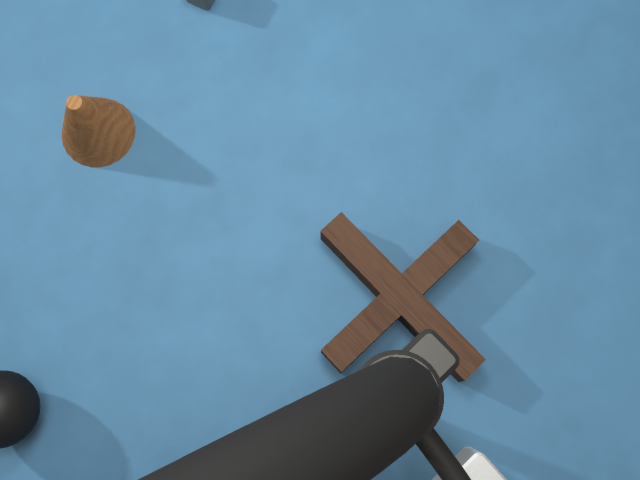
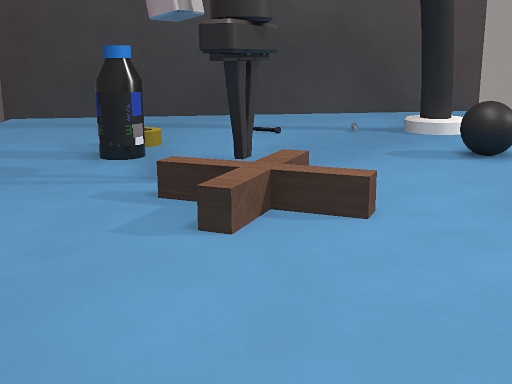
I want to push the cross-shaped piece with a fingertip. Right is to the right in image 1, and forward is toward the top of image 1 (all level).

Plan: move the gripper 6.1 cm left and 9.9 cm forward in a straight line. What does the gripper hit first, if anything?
The cross-shaped piece
